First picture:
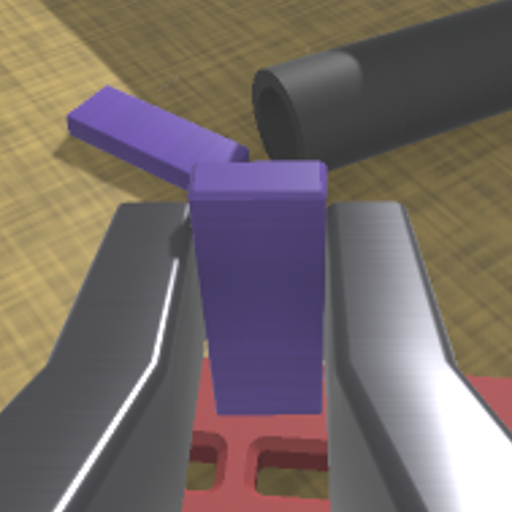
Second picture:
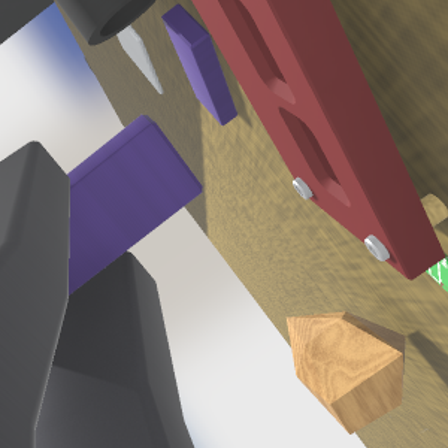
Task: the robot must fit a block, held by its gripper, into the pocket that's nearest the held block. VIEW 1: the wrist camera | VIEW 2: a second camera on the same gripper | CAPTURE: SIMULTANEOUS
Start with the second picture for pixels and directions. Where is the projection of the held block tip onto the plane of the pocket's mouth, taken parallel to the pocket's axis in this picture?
x=272, y=79
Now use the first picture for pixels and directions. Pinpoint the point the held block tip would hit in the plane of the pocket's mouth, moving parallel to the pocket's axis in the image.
x=270, y=466
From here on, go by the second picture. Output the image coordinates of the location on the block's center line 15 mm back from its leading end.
x=104, y=206
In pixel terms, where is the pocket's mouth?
x=255, y=47
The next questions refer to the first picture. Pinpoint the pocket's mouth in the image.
x=309, y=470
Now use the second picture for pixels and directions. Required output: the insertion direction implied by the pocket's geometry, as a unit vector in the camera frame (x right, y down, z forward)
[0.80, -0.59, -0.11]
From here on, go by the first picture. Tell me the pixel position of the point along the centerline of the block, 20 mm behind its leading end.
x=265, y=315
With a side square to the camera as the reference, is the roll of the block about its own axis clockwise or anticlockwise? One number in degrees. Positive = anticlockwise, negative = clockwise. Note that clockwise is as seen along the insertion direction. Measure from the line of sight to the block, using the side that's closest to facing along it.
-3.7
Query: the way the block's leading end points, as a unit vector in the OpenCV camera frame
[0.01, 0.69, 0.72]
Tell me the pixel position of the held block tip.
x=269, y=399
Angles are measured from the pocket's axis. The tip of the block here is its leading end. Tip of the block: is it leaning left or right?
Right.
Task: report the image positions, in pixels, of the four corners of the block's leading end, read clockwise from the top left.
x=222, y=386, x=317, y=385, x=317, y=413, x=220, y=414
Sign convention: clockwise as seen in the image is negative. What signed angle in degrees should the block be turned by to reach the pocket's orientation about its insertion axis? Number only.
-4.1
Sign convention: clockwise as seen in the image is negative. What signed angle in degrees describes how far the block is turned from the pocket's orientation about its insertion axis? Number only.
4.1
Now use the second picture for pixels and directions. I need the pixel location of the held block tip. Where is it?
x=175, y=151
